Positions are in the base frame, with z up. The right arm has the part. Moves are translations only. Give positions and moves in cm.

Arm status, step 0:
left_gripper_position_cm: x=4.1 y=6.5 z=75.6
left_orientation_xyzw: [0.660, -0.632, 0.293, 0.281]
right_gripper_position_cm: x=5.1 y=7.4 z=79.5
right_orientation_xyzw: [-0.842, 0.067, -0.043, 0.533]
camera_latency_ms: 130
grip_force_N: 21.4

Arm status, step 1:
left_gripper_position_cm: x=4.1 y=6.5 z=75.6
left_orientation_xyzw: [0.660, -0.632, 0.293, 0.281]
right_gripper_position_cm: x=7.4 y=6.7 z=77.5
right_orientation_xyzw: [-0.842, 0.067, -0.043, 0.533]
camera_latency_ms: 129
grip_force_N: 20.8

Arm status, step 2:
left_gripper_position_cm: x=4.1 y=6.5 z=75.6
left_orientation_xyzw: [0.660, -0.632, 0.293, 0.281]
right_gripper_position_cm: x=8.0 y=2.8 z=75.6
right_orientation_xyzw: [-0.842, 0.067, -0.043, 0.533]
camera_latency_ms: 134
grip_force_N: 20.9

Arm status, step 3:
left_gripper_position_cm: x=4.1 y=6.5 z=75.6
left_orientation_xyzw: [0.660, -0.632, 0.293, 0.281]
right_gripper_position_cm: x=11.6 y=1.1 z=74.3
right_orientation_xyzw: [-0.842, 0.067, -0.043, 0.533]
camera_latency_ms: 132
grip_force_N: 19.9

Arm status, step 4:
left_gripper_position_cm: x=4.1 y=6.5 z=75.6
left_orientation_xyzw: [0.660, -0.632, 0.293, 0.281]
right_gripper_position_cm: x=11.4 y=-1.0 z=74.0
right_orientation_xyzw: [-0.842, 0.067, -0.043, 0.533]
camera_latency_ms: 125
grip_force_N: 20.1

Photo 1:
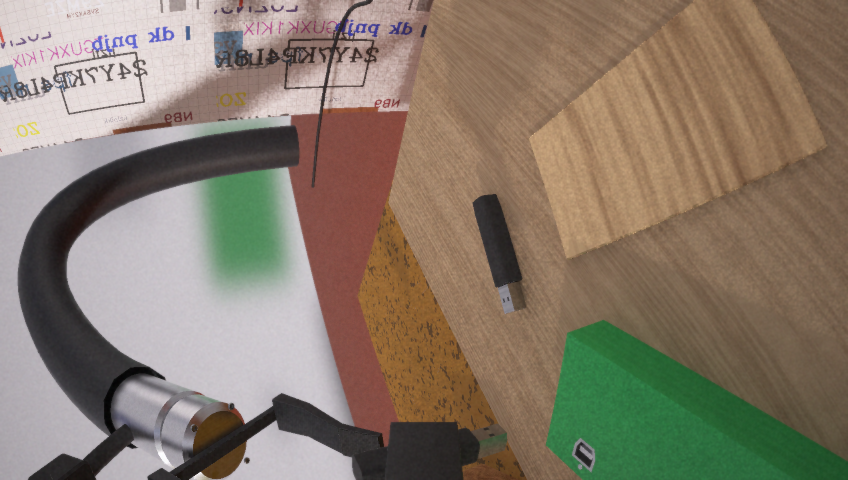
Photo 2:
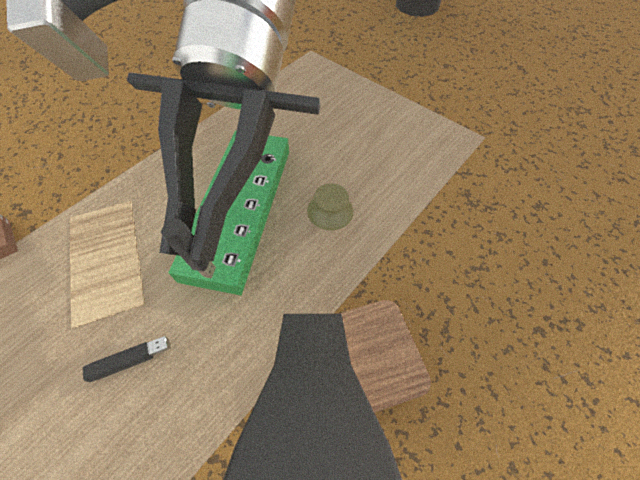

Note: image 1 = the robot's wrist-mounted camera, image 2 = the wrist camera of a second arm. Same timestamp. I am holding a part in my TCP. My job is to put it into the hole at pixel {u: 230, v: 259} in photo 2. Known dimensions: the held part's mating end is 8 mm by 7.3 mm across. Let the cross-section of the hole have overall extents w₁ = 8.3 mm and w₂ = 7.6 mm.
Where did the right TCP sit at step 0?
x=5.1 y=7.4 z=79.5
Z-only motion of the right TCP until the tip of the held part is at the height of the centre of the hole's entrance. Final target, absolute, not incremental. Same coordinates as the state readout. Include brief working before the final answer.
Now at x=11.4 y=-1.0 z=74.0
Move by x=0.0 y=0.0 z=-2.1
x: 11.4 + 0.0 = 11.4
y: -1.0 + 0.0 = -1.0
z: 74.0 - 2.1 = 71.9
Answer: x=11.4 y=-1.0 z=71.9
